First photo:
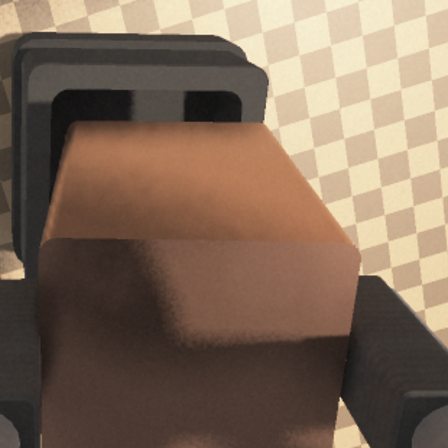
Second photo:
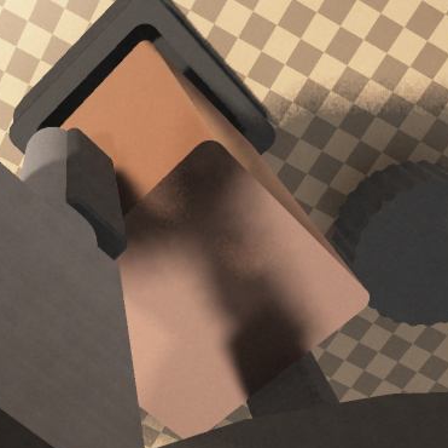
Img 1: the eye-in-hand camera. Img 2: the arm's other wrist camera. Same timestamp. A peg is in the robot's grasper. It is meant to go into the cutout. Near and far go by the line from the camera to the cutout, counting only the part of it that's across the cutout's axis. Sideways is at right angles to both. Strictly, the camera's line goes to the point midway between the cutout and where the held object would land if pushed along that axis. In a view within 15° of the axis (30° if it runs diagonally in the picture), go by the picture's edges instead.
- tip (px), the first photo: (163, 219)
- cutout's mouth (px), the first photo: (142, 185)
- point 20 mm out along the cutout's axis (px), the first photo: (157, 211)
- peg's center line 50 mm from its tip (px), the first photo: (178, 314)
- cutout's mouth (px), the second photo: (141, 135)
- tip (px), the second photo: (143, 157)
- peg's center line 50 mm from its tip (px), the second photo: (175, 244)
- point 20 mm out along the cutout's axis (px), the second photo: (143, 151)
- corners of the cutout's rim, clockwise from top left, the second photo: (145, 16), (253, 136), (137, 241), (30, 134)
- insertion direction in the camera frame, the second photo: [0.05, -0.40, 0.92]
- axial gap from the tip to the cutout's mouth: 2.61 cm
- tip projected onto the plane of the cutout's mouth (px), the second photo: (141, 135)
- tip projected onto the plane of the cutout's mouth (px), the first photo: (142, 185)
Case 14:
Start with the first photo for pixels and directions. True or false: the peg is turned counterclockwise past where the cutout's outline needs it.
True
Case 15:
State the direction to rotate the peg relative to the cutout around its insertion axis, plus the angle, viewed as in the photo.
clockwise, 2°
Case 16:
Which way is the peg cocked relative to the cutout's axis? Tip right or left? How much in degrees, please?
right, 7 degrees
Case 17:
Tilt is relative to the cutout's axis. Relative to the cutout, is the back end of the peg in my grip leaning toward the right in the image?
No
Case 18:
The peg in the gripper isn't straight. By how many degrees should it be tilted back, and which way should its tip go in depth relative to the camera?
5°, tip toward the camera
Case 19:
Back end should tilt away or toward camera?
away
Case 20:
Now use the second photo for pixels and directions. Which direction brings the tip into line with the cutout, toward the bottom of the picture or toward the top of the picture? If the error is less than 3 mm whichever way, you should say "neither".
neither
